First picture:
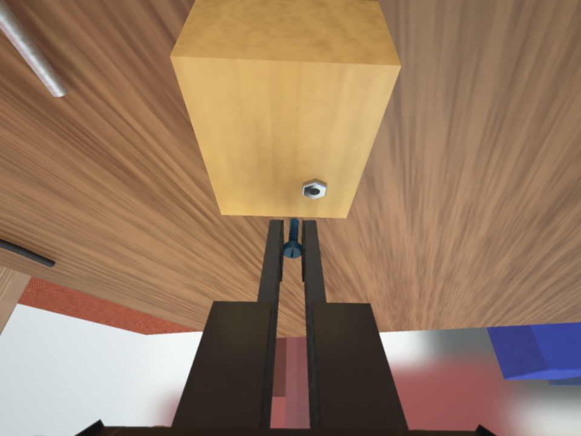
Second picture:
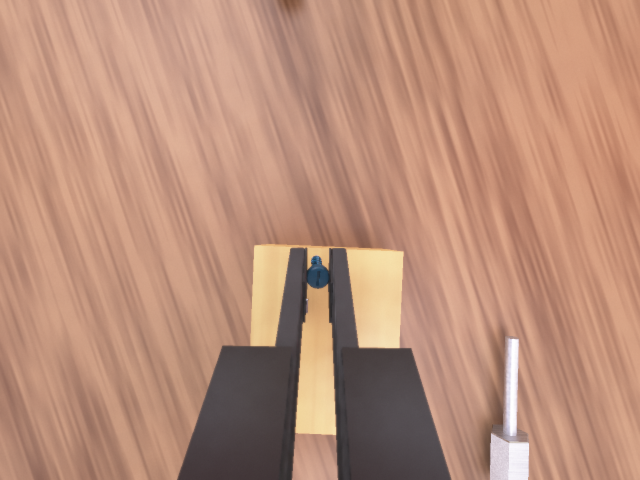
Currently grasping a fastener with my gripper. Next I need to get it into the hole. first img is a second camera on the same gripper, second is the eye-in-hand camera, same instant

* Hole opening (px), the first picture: [314, 191]
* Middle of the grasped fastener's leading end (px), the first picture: [294, 221]
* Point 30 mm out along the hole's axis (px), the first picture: [317, 262]
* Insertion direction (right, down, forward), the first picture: [0.01, -0.84, 0.54]
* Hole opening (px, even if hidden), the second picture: [295, 306]
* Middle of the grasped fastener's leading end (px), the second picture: [316, 260]
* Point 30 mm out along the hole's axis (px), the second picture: [288, 326]
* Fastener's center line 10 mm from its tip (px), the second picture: [317, 269]
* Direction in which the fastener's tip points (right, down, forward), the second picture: [-0.04, -0.26, 0.96]
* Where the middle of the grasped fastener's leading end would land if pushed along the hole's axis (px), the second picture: [316, 259]
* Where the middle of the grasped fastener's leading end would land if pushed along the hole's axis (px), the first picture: [294, 216]

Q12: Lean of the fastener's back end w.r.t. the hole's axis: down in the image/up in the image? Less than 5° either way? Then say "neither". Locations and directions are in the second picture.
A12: Down

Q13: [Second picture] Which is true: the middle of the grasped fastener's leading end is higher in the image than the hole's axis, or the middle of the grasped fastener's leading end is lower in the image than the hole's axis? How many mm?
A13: 18 mm higher

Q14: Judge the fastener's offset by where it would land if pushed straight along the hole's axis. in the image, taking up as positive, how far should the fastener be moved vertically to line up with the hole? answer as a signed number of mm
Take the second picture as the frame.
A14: -18 mm

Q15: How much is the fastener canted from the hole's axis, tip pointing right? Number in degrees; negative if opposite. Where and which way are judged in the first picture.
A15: +2

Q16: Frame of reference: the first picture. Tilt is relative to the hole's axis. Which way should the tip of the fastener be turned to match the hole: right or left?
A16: Left
